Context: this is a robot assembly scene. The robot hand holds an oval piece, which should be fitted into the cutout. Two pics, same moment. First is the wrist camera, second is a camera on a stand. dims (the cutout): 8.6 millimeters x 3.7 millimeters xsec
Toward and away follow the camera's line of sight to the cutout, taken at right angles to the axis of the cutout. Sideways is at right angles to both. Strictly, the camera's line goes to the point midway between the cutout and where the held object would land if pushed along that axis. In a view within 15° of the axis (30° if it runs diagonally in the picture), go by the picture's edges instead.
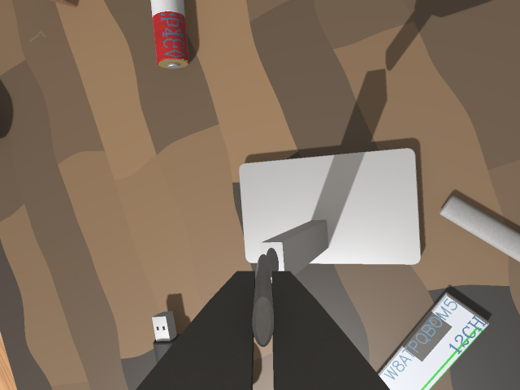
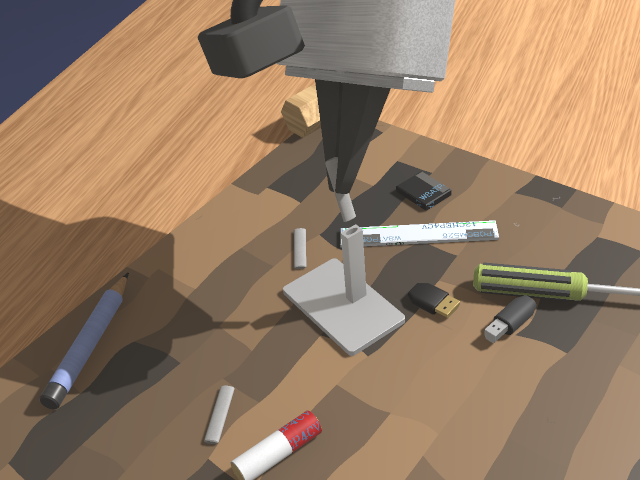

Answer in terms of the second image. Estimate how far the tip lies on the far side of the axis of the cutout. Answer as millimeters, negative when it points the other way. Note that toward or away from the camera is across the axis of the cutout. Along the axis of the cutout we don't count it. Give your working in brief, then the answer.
The second image: tip at (350, 219), cutout at (351, 231)
The first image: tip at (263, 269), cutout at (272, 262)
Let g be the gap along the axis, d the offset away from the second image's camera, and s the offset to the right in the second image
s ≈ -0.5 mm
In the second image it looks 6.7 mm out along the axis: 0.75 g + 0.66 d = 6.7
In the first image it looks 0.3 mm across the axis (down is positive): 0.91 d + 0.42 s = 0.3
Solving: g = 8.4 mm, d = 0.6 mm
Final answer: +0.6
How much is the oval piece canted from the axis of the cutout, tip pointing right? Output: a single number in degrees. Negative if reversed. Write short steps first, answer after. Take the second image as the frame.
Tip at (350, 219)
30 mm back along its center line: (335, 172)
If it were straight, that would be at (347, 178)
The difference has a component of 11.4 px left
At about 1.79 px/mm, that's 11.4 / 1.79 = 6.4 mm
Its rear end leans asin(6.4 / 30) = 12° that way, so its tip points right
Final answer: +12
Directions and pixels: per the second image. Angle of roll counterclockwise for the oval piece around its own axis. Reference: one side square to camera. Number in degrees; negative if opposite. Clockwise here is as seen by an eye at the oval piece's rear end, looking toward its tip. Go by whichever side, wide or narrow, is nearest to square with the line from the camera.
+25
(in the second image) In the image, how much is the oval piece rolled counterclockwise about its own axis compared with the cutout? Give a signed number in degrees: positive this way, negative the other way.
-4
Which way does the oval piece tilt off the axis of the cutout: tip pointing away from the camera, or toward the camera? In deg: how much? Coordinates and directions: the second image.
Toward, 18 deg
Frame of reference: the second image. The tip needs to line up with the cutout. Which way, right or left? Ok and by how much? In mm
Right, 0.5 mm
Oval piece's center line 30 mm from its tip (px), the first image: (263, 306)
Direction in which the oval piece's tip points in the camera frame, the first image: [0.00, -0.05, 1.00]
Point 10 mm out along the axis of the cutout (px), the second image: (350, 218)
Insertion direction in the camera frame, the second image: [0.08, 0.74, 0.66]
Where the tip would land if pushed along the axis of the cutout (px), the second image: (350, 230)
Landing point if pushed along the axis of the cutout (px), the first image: (274, 262)
